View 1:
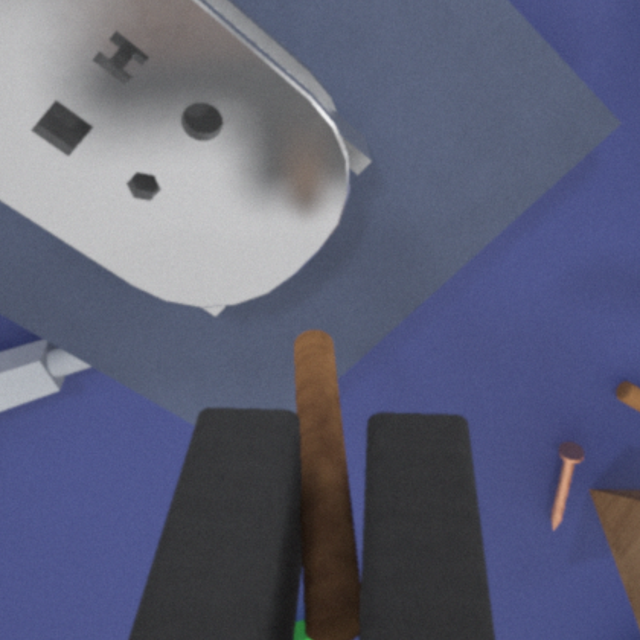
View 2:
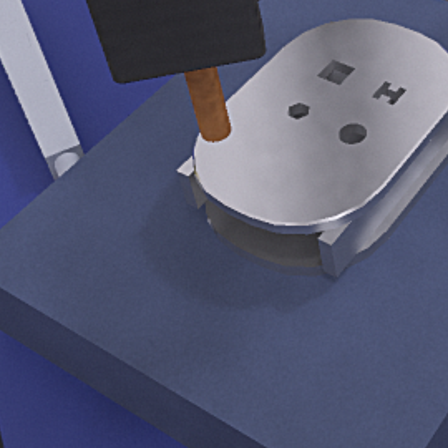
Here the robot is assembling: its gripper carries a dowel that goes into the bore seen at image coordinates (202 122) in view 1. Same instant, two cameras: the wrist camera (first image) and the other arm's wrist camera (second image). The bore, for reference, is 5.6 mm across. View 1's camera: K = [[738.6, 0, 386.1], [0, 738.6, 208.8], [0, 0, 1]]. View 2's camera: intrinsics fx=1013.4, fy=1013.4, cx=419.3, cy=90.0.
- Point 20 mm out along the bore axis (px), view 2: (342, 56)
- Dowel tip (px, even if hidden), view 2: (216, 132)
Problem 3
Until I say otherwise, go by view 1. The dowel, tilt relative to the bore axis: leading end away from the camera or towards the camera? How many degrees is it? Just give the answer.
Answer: 0°
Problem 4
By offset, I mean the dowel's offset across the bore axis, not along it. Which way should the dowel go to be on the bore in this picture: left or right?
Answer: left
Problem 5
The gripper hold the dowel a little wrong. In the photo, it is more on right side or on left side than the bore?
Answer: Right side
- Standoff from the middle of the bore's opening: 20.0 mm
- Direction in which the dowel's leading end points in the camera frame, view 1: [-0.13, -0.46, 0.88]
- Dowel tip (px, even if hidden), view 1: (313, 343)
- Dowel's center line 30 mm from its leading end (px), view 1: (328, 538)
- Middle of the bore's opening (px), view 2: (352, 133)
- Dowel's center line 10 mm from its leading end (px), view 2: (205, 90)
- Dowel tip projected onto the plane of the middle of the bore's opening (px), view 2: (236, 210)
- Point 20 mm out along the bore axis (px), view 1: (184, 184)
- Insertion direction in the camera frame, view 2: [0.04, 0.73, 0.68]
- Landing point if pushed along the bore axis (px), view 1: (309, 263)
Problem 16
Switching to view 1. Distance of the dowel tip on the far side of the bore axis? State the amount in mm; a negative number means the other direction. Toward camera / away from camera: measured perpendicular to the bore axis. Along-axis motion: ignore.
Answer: 21.6
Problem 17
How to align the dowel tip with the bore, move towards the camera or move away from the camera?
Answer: Towards
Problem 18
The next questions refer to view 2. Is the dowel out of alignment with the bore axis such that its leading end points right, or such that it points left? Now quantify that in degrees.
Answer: 0°
